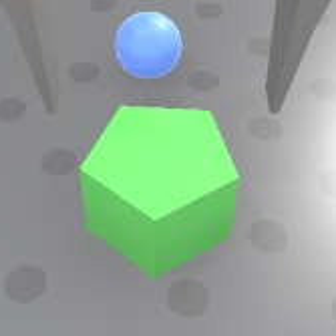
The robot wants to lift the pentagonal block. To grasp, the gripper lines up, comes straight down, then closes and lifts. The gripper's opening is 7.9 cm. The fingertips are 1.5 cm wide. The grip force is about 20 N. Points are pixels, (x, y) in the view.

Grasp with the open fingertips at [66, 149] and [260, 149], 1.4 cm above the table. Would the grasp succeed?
Yes
